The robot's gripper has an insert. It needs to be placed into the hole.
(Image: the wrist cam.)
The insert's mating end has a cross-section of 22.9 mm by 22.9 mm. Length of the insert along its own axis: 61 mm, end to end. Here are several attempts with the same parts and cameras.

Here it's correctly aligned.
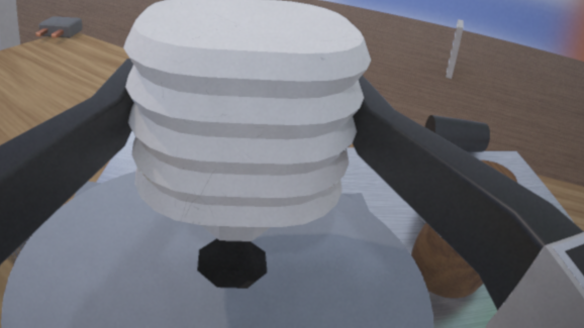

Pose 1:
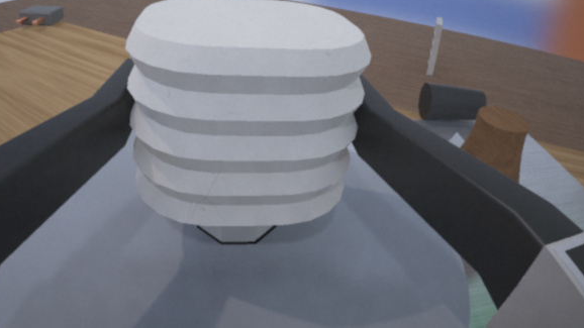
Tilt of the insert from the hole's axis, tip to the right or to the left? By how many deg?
0°
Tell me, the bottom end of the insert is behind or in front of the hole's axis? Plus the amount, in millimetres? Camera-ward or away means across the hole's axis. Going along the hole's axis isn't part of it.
0.1 mm behind
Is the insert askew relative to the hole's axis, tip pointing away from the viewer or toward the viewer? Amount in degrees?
0°
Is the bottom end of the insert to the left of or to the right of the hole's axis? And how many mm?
0.2 mm left
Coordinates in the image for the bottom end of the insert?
(235, 215)

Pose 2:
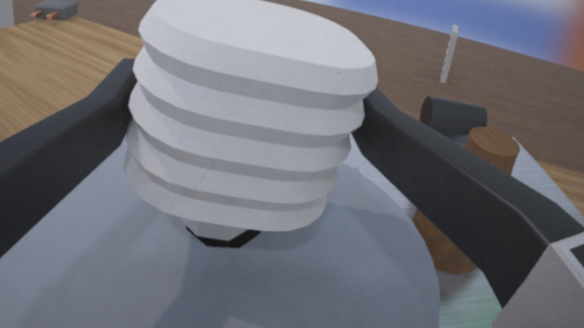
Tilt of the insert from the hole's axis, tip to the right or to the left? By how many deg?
8° left
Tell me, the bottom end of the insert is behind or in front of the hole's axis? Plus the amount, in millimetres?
3.1 mm in front
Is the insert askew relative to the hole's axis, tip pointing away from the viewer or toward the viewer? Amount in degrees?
1° away
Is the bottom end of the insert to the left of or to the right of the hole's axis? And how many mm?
3.1 mm left
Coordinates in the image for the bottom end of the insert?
(214, 212)

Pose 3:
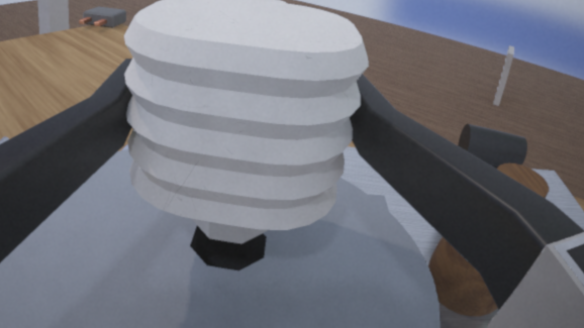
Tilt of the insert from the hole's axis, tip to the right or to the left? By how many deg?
0°
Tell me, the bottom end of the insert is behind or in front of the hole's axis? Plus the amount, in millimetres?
0.0 mm
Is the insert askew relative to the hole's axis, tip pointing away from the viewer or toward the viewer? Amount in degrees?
0°
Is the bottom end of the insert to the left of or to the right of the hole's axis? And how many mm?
0.0 mm
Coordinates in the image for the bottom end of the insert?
(231, 216)

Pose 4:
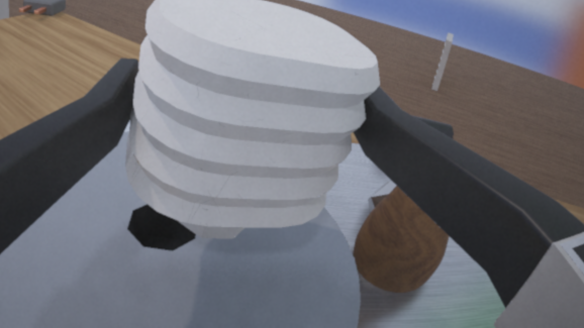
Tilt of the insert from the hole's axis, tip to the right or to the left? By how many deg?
7° left
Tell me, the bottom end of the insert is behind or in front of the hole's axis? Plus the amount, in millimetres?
9.0 mm in front
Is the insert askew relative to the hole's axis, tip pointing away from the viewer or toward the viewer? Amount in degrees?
1° away
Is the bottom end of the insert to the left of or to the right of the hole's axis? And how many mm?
15.2 mm right
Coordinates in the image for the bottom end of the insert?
(211, 211)

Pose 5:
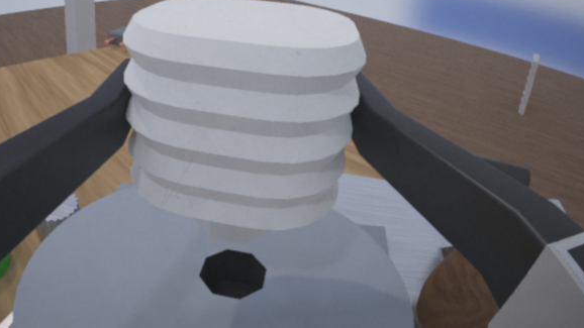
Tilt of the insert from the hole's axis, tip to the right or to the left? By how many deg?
0°
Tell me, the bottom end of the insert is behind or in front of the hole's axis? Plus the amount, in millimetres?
5.9 mm in front
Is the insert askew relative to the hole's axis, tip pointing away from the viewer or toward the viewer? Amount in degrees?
0°
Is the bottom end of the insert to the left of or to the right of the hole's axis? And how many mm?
1.1 mm left
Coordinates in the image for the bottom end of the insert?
(234, 217)
